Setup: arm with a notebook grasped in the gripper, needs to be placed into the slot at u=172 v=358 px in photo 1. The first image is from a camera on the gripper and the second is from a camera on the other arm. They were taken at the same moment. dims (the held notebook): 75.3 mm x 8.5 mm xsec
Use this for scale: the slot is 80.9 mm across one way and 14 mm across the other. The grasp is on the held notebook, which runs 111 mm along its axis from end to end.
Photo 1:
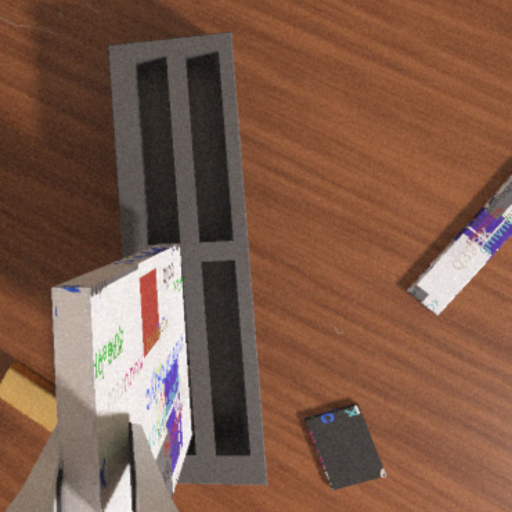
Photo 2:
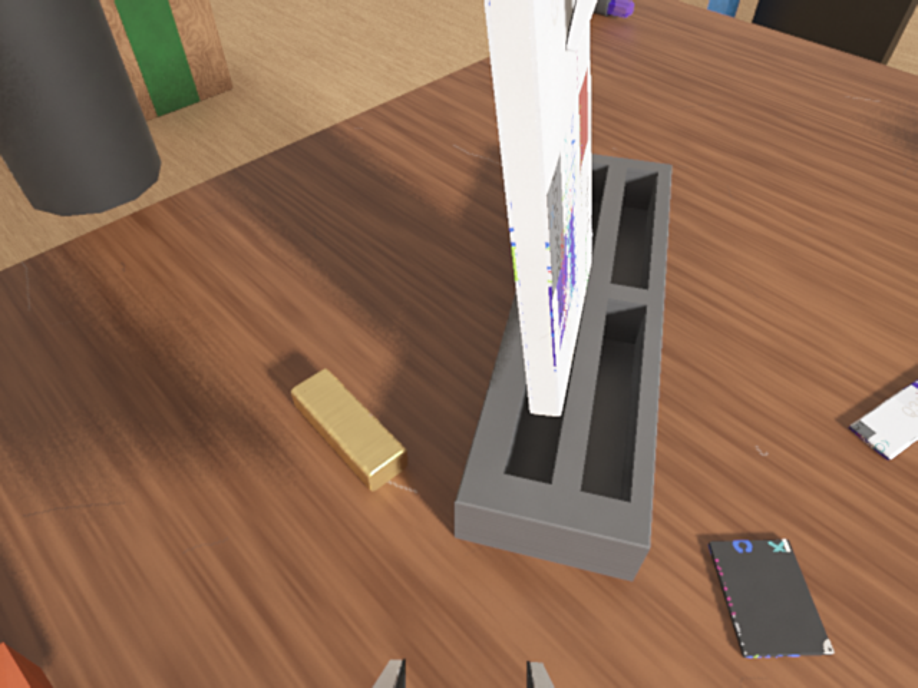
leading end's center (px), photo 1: (174, 337)
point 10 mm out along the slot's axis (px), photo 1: (172, 367)
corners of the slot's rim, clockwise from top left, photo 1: (149, 264), (181, 262), (196, 455), (162, 455)
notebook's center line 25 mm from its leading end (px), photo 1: (163, 355)
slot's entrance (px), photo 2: (549, 373)
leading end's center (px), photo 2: (564, 326)
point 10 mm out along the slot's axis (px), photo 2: (553, 353)
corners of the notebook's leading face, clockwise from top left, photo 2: (568, 257), (591, 258), (560, 416), (530, 412)
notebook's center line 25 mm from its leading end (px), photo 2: (561, 264)
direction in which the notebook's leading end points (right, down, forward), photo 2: [0.15, 0.72, 0.67]
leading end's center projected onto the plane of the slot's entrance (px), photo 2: (560, 347)
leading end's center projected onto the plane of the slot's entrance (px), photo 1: (174, 330)

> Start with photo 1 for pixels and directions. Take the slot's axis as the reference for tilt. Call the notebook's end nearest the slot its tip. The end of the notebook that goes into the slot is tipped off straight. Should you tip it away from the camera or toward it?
toward

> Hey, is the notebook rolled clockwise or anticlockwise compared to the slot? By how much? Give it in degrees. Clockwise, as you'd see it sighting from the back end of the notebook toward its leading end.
0 degrees

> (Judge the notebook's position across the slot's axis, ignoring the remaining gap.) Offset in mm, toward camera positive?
12.1 mm

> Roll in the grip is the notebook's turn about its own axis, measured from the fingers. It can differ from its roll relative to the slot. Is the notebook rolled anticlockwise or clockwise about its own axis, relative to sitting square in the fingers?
anticlockwise

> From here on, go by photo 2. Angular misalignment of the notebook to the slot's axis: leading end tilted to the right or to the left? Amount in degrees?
10 degrees right
